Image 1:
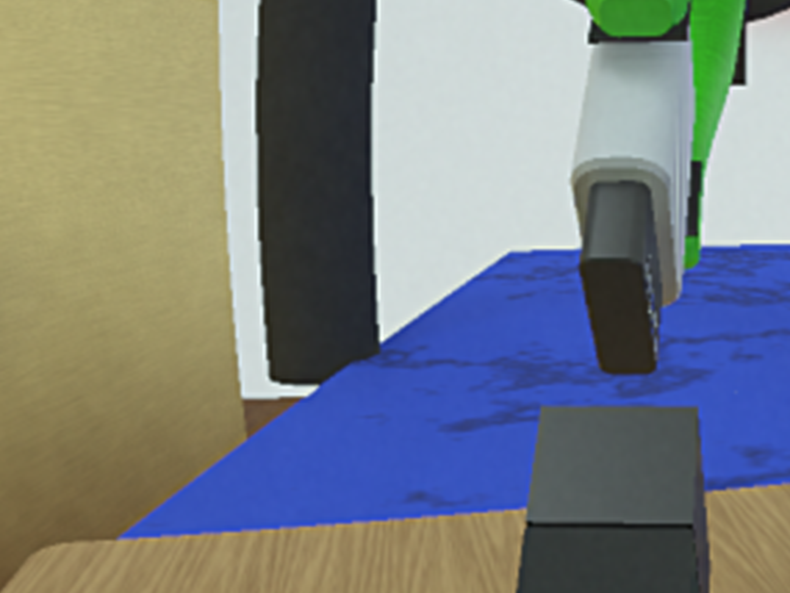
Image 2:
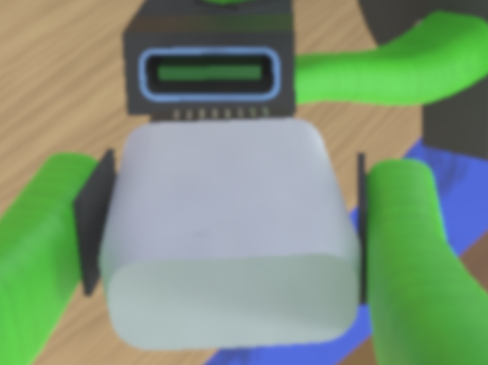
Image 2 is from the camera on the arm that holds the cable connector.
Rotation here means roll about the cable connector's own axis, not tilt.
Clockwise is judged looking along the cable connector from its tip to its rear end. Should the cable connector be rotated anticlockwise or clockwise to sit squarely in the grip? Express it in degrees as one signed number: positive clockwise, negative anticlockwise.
0
